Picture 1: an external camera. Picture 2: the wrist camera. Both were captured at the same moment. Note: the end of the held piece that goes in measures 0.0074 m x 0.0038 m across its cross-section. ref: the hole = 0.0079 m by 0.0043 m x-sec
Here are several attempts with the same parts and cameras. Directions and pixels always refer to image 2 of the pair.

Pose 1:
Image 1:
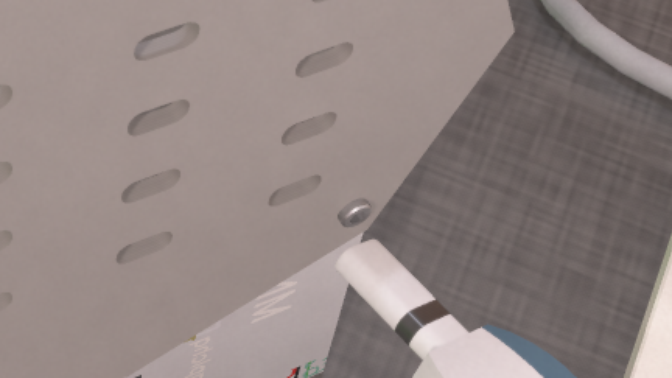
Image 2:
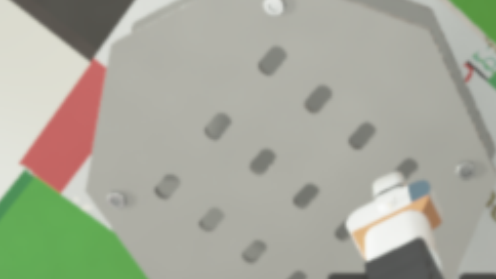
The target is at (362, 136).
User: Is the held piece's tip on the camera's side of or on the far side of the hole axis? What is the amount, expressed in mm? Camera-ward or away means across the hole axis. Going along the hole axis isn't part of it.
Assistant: 4.3 mm to the far side

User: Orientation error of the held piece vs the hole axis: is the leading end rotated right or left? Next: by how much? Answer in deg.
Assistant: 5 degrees left

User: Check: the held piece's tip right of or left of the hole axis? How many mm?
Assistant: 8.2 mm right

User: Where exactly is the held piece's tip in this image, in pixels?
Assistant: (388, 183)

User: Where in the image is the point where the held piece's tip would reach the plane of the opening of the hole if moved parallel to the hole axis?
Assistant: (392, 159)

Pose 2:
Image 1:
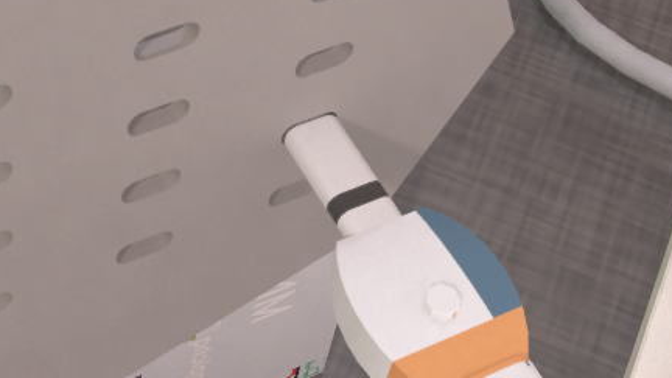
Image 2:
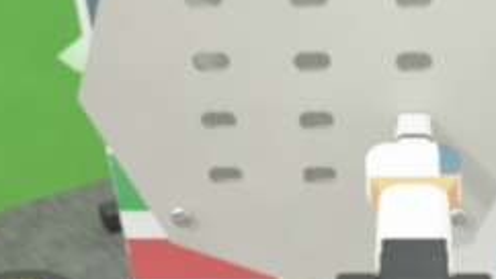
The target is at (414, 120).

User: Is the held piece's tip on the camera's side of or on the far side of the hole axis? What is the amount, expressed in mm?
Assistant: 0.0 mm

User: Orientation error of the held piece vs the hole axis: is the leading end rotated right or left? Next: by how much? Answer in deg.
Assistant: 0 degrees

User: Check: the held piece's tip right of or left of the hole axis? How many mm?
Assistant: 0.0 mm

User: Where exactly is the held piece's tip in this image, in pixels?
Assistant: (414, 121)

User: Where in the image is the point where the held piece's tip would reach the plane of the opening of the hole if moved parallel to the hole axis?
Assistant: (414, 120)

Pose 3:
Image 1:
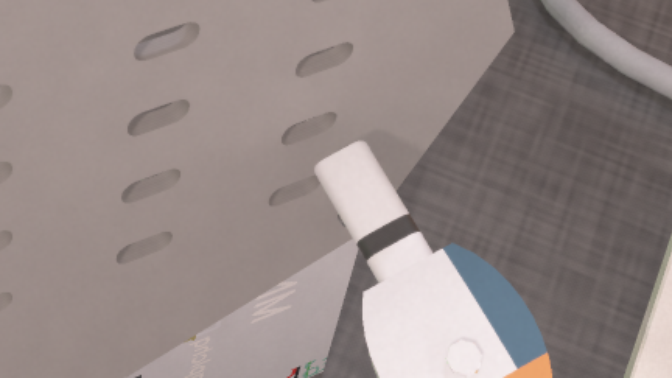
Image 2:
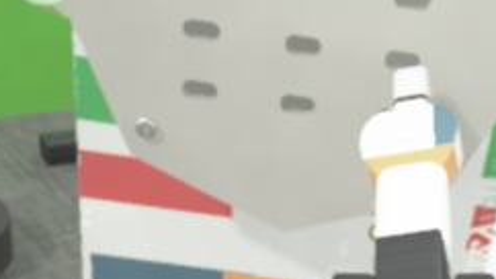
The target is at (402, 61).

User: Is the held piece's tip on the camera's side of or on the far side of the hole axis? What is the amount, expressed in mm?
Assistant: 1.6 mm to the far side

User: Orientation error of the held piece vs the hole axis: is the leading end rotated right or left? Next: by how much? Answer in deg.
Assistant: 0 degrees

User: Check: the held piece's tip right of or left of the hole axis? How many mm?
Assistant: 1.9 mm right

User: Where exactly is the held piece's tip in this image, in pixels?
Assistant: (411, 75)

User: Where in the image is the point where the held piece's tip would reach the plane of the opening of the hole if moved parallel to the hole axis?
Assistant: (411, 68)
